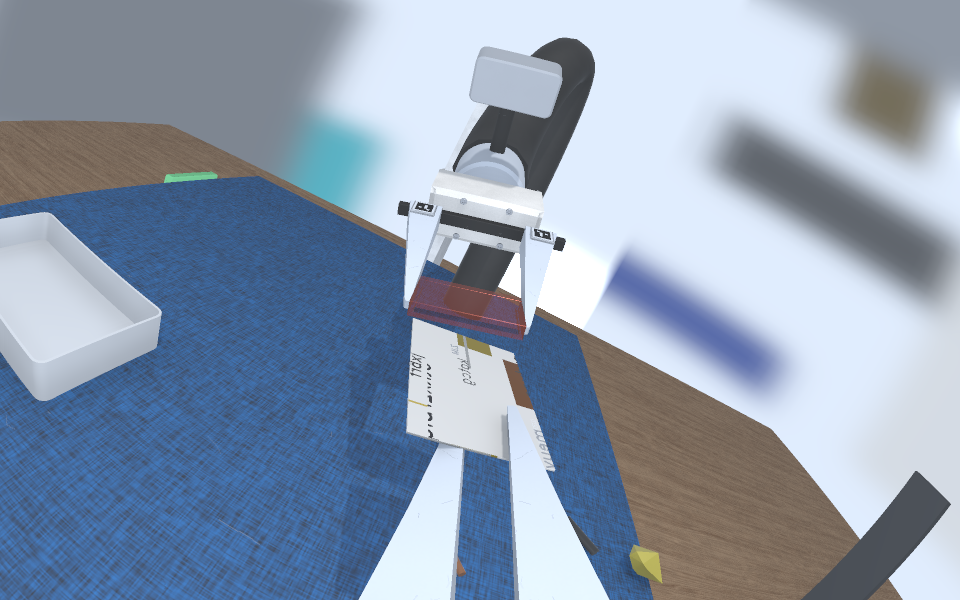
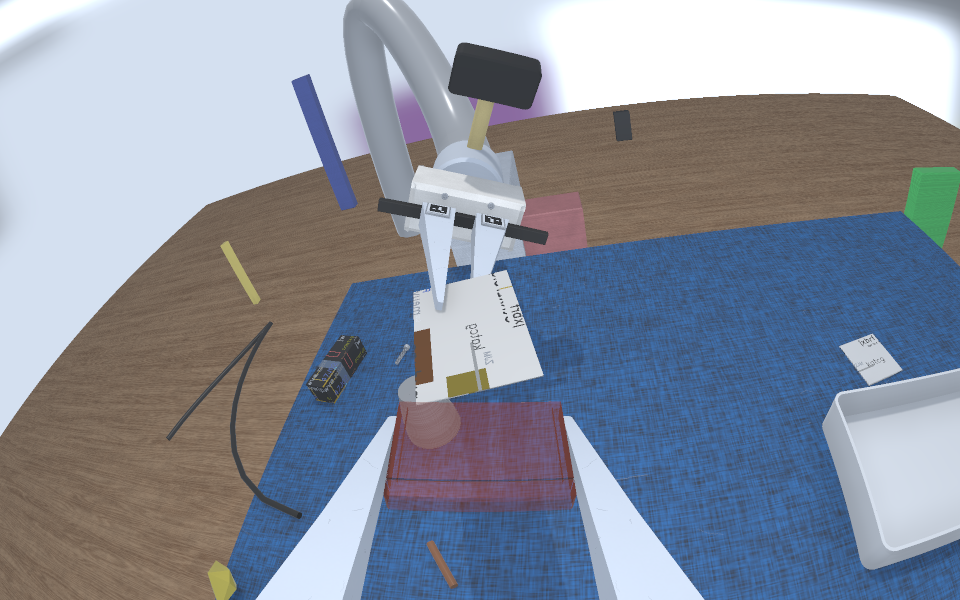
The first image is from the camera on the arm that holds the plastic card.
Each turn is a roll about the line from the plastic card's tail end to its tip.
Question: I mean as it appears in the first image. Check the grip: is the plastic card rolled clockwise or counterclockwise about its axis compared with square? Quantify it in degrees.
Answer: 24° clockwise
